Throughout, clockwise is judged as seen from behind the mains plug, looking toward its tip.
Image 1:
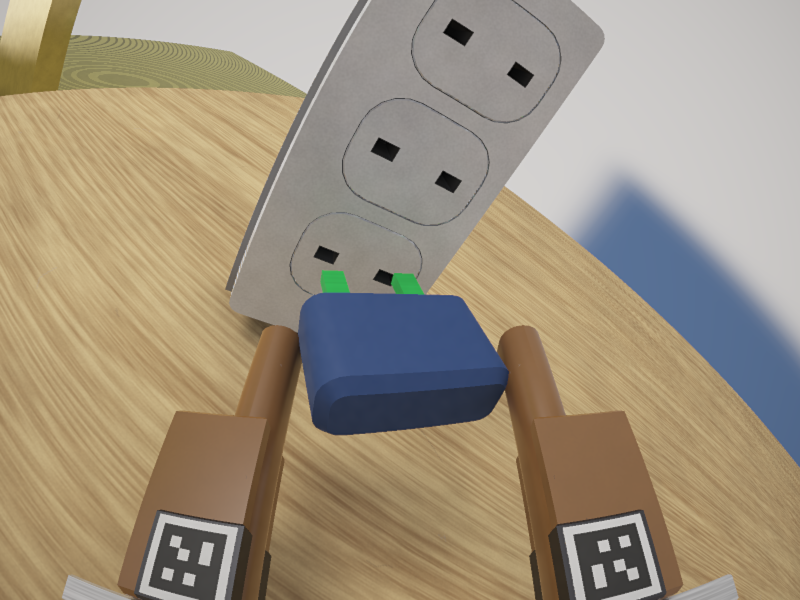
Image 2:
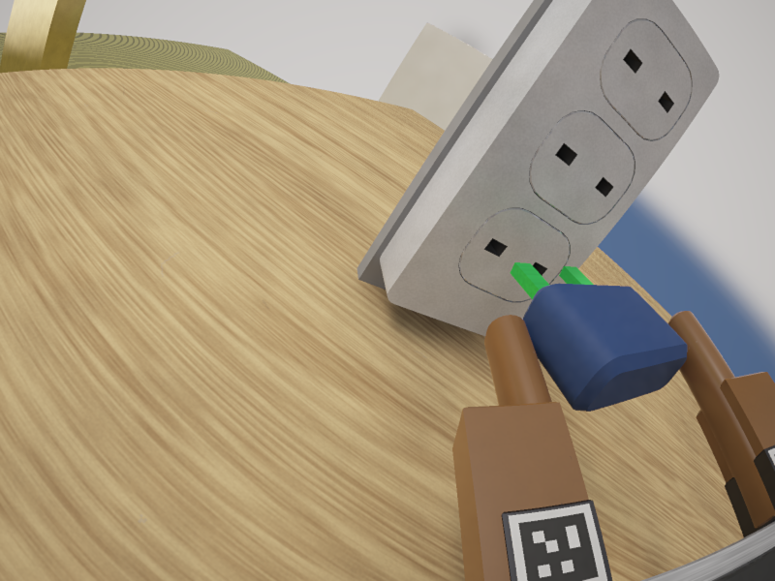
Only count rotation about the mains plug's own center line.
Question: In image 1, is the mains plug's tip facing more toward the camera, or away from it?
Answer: Away
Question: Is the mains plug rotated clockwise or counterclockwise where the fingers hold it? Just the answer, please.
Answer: Clockwise
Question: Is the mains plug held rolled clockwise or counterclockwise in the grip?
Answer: Clockwise
